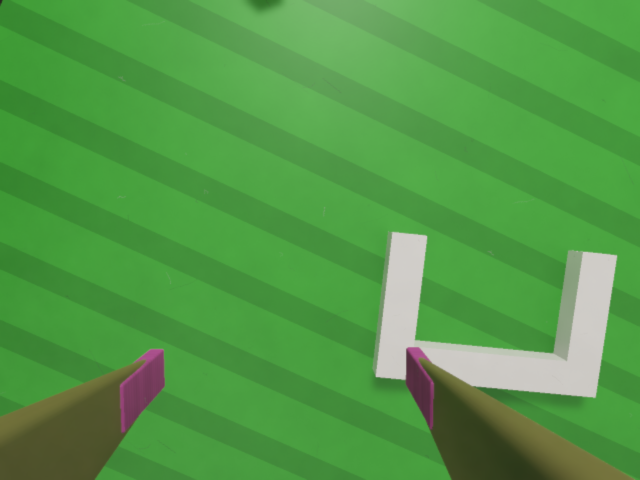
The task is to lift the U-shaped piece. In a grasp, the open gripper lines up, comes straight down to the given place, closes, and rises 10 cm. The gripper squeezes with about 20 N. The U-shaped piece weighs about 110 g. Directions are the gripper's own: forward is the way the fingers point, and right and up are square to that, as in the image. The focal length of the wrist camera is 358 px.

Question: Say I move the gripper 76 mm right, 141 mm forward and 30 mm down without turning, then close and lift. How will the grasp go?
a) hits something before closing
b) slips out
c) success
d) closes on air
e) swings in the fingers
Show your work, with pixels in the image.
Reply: Open fingertips: [346, 328] and [458, 328]
Their height above the table: 7 mm
Way in: clear.
The fingers overlap it by 8 mm from their tips.
Width at the pads: 26 mm
Once gripped, the pads press on it about 5° from head-on.
Weight: about 110 g
Center of mass: [488, 332], 71 mm horizontally from the middle of where it's gripped
The pads can hold that.
Answer: c

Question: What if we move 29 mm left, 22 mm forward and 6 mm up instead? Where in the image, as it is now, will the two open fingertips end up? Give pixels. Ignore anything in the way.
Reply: [115, 332] and [322, 331]

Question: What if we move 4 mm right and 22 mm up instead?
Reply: [176, 306] and [419, 305]
